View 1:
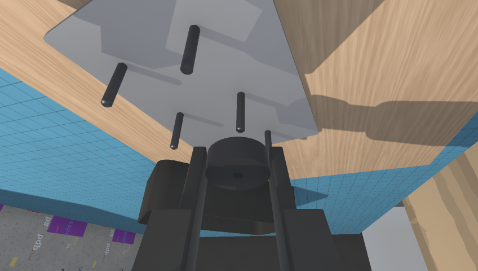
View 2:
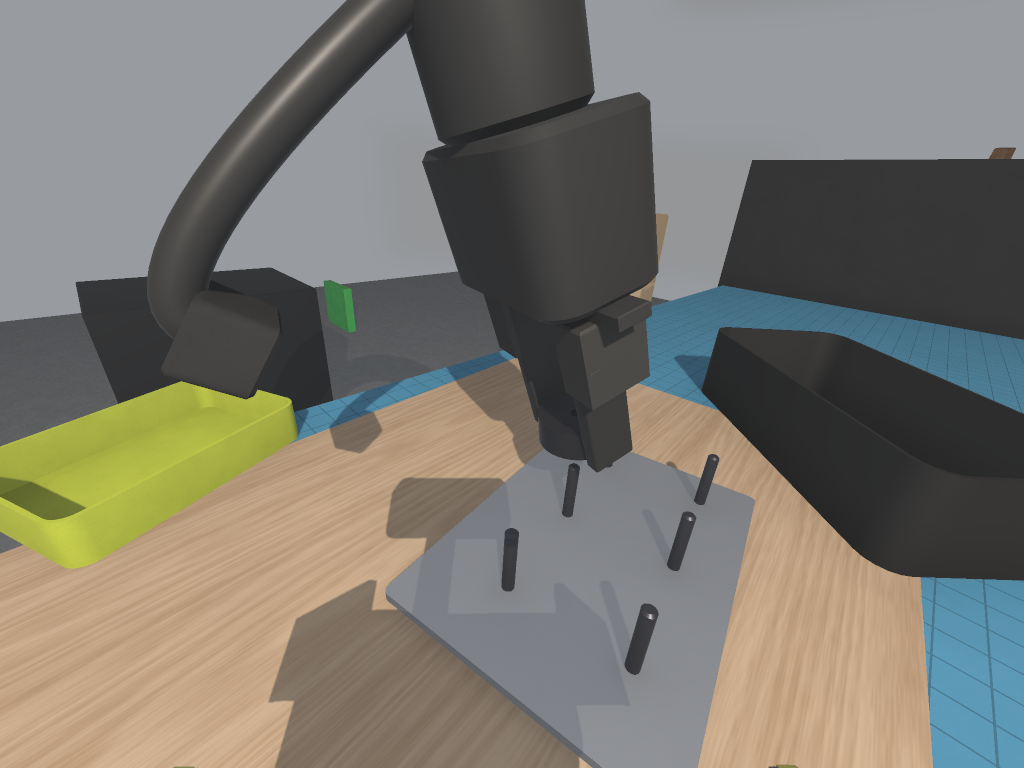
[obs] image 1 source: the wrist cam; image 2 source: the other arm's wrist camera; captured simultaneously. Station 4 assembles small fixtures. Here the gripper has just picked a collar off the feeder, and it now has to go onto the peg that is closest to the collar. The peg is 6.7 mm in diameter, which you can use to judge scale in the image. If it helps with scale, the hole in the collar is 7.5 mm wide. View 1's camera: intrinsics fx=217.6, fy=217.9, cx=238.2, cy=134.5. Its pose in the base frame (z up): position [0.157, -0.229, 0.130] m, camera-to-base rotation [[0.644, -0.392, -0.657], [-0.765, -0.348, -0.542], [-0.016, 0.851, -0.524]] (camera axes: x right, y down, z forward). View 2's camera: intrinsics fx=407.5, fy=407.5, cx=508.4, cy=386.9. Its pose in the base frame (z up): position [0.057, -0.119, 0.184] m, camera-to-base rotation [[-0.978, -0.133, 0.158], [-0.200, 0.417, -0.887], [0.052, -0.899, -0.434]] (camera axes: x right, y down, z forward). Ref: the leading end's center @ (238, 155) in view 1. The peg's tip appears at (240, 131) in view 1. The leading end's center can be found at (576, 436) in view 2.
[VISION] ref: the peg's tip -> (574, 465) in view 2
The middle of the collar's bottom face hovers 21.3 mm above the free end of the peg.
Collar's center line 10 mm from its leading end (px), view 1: (237, 168)
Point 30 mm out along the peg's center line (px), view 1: (239, 168)
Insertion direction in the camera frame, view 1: [0.02, -0.85, 0.52]
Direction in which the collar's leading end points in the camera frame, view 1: [0.00, -0.77, 0.63]
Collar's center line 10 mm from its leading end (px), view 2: (576, 421)
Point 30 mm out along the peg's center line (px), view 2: (581, 420)
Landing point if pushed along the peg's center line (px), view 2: (572, 468)
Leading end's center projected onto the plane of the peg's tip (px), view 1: (238, 129)
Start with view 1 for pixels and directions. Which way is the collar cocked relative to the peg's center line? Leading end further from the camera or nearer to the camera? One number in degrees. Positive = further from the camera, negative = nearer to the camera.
8
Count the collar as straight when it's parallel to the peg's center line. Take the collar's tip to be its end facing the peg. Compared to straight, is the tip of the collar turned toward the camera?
No
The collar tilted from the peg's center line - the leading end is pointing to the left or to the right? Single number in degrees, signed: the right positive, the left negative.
-1
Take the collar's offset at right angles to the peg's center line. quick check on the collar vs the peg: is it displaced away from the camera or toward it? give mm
toward the camera, 2.8 mm
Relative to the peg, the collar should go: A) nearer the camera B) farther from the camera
B
